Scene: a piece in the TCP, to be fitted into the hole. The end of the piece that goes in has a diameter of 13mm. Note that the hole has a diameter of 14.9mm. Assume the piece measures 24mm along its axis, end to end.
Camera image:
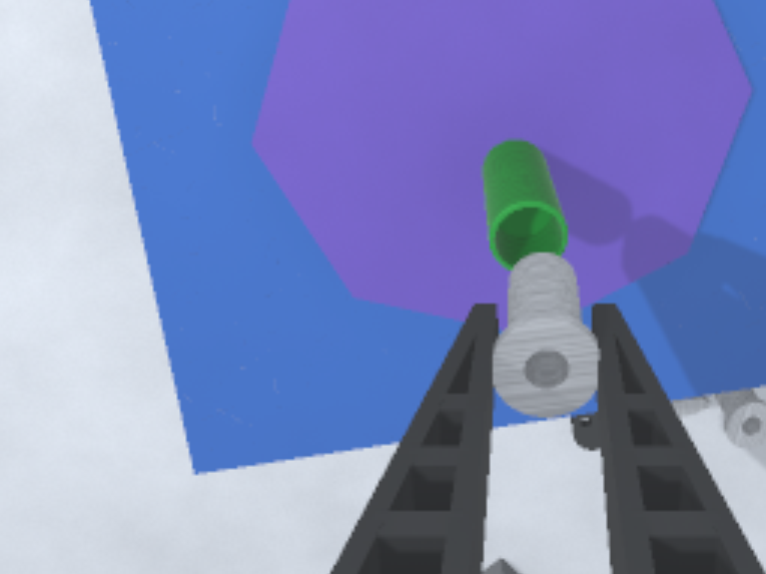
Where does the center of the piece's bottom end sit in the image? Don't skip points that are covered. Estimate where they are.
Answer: (542, 283)

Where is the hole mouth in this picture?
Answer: (529, 238)

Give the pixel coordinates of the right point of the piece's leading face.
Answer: (576, 277)

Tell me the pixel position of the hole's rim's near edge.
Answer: (522, 208)

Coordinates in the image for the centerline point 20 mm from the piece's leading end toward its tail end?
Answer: (546, 352)

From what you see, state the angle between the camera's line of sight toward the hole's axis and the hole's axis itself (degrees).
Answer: 30°

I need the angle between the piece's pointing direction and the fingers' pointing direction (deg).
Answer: 6°

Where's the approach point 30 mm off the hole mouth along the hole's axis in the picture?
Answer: (547, 325)

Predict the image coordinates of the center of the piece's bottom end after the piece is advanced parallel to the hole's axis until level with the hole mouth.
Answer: (532, 235)

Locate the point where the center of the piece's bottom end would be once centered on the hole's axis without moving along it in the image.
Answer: (539, 287)

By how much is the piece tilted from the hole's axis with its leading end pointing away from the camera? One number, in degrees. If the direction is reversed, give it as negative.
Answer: 2

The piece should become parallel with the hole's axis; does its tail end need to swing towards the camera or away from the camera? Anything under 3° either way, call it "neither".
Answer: neither

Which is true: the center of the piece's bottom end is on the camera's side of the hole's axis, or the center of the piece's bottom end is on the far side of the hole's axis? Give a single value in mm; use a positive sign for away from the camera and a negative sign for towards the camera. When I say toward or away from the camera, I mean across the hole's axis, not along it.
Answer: -0.6

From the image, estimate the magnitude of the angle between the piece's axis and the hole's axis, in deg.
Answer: 6°
